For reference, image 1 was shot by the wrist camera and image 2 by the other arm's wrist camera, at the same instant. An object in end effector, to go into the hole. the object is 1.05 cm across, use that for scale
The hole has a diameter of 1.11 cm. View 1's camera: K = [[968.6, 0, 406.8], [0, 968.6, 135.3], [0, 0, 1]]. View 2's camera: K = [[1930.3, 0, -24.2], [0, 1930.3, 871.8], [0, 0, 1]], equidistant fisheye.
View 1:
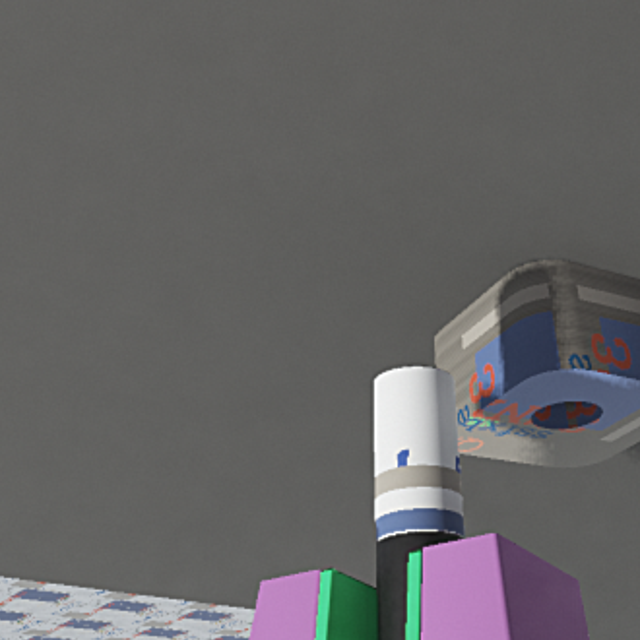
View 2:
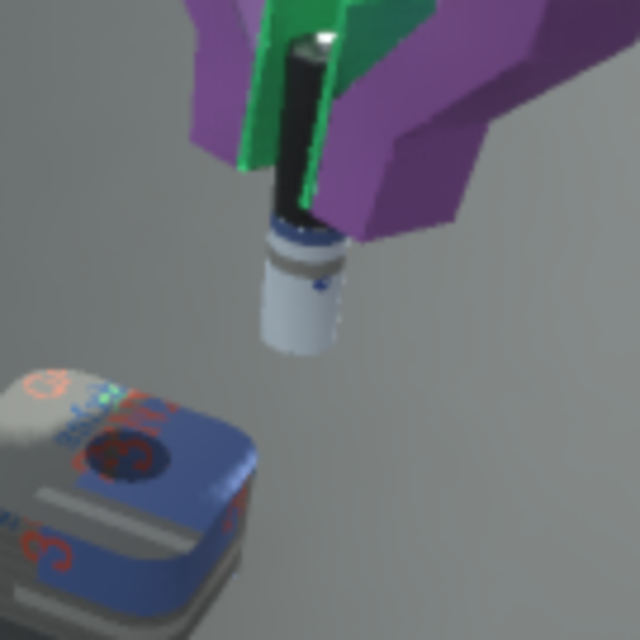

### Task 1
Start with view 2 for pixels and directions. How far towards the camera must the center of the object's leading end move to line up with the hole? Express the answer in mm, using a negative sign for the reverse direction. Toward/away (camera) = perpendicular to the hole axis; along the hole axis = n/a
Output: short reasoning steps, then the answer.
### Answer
View 2: tip at (297, 336), hole at (127, 455)
View 1: tip at (414, 379), hole at (566, 415)
Let g be the gap along the axis, d the offset away from view 2's camera, and s the offset to the right in view 2
s ≈ 20.2 mm
In view 2 it looks 19.1 mm out along the axis: 0.8 g + 0.61 d - 0.03 s = 19.1
In view 1 it looks -18.8 mm across the axis (right is positive): -0.94 d + 0.35 s = -18.8
Solving: g = 3.6 mm, d = 27.5 mm
Answer: 27.5
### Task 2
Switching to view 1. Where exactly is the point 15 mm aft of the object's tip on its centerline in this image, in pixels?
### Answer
(418, 498)
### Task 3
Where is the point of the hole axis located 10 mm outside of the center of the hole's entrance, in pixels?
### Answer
(576, 481)
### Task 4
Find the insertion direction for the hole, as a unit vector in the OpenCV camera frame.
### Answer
[-0.05, -0.79, 0.61]
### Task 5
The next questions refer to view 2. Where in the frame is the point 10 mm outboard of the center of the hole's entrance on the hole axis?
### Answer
(133, 392)
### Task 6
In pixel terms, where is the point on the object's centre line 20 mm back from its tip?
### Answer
(311, 211)
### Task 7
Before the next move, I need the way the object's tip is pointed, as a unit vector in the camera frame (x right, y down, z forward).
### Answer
[0.01, 0.66, 0.75]
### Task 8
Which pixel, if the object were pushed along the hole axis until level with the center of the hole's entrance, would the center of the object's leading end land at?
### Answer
(293, 359)
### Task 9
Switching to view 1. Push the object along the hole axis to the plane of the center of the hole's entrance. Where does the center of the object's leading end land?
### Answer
(412, 352)
